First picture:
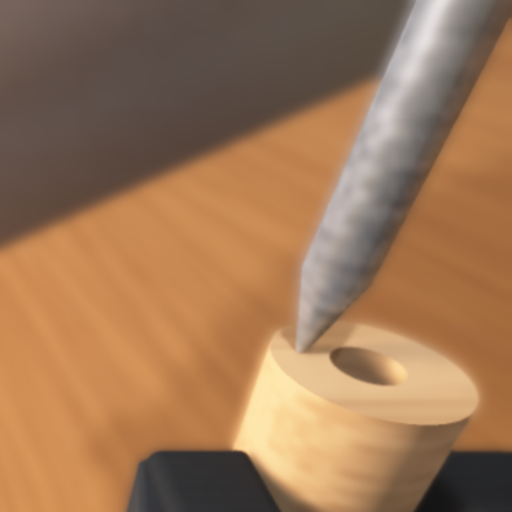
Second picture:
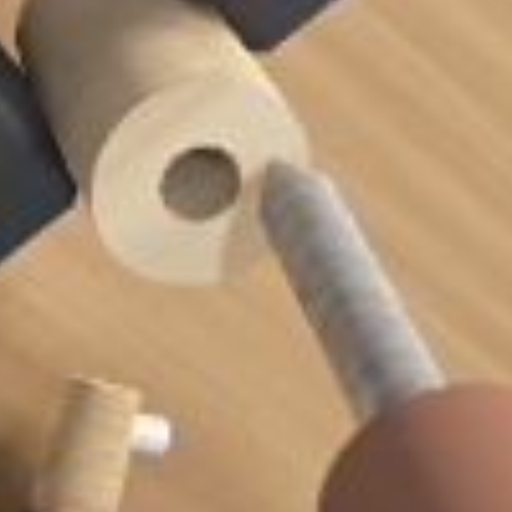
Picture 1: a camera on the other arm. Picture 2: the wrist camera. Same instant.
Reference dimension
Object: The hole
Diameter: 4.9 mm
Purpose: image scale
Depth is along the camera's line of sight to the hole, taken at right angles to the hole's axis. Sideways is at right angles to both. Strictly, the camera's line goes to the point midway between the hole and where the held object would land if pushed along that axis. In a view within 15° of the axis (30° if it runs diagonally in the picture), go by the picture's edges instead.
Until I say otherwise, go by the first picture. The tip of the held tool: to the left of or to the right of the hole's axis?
Left

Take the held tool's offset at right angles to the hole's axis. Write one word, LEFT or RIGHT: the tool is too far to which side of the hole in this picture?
LEFT

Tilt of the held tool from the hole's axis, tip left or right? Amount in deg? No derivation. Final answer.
Left, 3 degrees

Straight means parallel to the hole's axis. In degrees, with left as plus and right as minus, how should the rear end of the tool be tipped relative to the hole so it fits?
+3°

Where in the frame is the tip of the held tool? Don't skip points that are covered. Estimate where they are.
(300, 350)

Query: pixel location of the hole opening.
(367, 365)

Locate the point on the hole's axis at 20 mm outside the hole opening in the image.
(502, 74)

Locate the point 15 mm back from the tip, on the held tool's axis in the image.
(391, 156)

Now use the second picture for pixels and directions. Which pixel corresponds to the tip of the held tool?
(274, 162)

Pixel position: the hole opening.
(200, 184)

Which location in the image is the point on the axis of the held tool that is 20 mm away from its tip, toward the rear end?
(351, 309)

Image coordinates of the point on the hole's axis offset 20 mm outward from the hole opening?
(288, 332)

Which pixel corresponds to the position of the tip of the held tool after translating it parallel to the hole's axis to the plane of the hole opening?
(273, 161)

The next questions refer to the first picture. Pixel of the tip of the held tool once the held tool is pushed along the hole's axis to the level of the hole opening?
(299, 352)
